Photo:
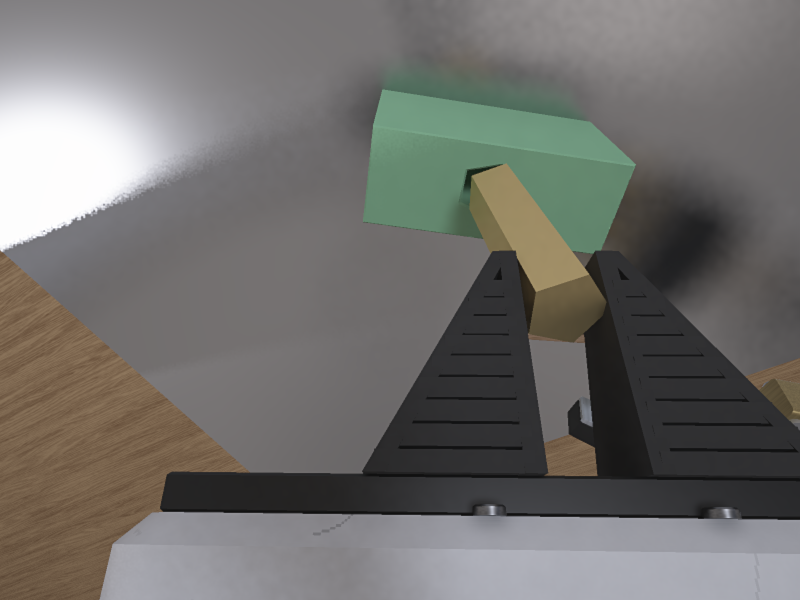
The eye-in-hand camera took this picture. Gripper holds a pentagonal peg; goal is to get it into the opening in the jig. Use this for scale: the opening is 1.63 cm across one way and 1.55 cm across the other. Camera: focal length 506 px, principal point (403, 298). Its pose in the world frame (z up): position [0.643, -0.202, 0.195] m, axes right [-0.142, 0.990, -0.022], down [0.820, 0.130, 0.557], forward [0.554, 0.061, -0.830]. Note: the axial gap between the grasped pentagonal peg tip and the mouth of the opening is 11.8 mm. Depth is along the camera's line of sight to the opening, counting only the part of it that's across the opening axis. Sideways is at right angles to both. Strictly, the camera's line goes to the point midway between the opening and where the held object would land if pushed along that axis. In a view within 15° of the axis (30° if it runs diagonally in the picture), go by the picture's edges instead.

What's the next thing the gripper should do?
Swing the pentagonal peg's back end 6 deg left and 4 deg to the near side, pivoting on its tip. Roll it 9 deg clockwise, as seen from its back end. Move the pentagonal peg 2.1 mm left and 3.8 mm to the far side. Then push it straight in.
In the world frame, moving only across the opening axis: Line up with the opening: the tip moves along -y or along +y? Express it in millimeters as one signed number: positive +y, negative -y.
0.1
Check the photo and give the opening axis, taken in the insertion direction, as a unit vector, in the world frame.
[0.00, 0.00, -1.00]
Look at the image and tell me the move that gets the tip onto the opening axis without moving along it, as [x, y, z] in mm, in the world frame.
[4.4, 0.1, 0.0]
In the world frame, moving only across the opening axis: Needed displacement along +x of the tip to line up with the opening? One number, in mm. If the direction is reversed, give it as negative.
4.4
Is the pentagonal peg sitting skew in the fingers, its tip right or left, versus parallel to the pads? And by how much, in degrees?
Left, 7 deg
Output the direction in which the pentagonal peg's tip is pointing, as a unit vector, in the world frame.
[0.00, -0.12, -0.99]
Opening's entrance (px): (486, 190)
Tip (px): (494, 191)
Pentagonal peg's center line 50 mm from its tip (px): (555, 291)
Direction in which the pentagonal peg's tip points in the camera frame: [-0.10, -0.57, 0.82]
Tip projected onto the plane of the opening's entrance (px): (489, 176)
